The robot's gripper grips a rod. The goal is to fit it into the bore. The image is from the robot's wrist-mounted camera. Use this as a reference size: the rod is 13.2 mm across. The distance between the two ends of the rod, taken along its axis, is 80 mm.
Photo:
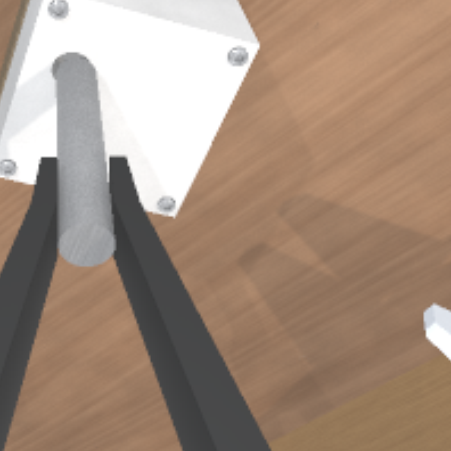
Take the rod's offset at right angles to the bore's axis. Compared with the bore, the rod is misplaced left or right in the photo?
Right

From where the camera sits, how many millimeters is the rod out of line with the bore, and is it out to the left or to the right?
1 mm, to the right

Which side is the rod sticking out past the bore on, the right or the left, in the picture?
right
